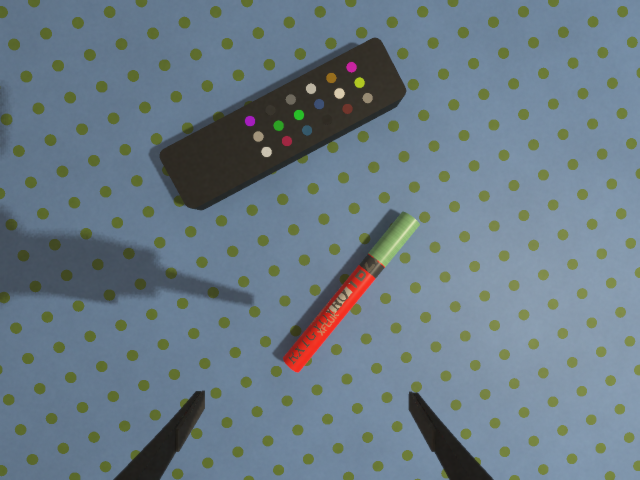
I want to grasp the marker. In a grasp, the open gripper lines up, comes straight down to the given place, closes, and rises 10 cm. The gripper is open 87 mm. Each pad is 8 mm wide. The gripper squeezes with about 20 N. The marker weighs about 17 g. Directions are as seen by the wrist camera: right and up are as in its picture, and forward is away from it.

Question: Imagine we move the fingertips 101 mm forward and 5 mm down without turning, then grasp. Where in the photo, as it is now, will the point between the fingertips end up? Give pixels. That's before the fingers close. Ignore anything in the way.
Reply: [313, 339]

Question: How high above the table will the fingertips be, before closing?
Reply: 11 mm

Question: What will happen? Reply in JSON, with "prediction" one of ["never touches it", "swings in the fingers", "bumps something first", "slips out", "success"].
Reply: {"prediction": "slips out"}

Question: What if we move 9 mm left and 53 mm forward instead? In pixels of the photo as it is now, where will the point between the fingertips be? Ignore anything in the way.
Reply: [295, 356]

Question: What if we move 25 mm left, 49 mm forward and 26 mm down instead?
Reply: [267, 404]

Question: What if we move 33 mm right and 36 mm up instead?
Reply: [383, 315]

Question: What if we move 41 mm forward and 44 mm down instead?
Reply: [310, 443]

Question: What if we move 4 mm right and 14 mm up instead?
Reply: [317, 366]

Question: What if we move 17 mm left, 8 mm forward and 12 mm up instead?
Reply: [271, 364]
